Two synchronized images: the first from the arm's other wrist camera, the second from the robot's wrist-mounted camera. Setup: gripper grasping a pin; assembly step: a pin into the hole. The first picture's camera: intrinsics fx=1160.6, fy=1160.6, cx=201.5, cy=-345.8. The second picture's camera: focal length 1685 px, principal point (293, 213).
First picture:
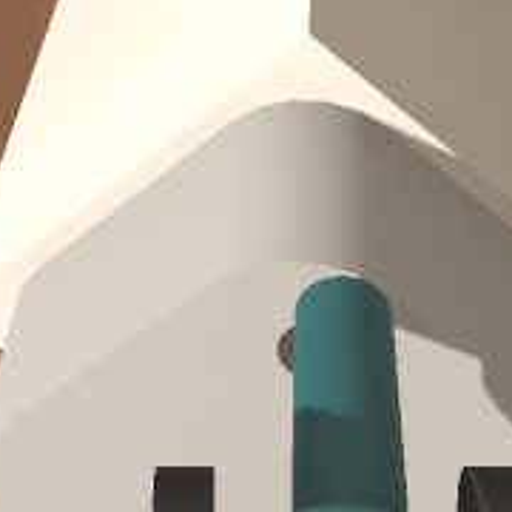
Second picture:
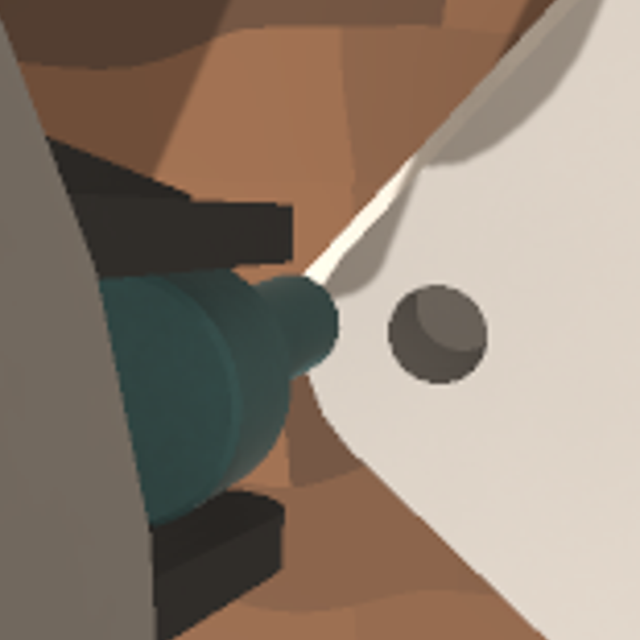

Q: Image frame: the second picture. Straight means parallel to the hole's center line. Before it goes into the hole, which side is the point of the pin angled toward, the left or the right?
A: It's angled toward the right.
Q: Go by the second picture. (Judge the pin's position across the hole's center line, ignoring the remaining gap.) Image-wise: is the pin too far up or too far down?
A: Too far up
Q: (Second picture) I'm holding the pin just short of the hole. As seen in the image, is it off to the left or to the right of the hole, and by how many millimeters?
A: To the left, 11 mm
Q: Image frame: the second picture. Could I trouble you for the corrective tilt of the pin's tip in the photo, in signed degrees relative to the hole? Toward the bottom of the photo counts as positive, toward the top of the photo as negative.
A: -2°
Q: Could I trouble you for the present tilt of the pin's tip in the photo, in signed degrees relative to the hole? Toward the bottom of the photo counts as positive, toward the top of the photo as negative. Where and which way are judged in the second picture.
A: +2°
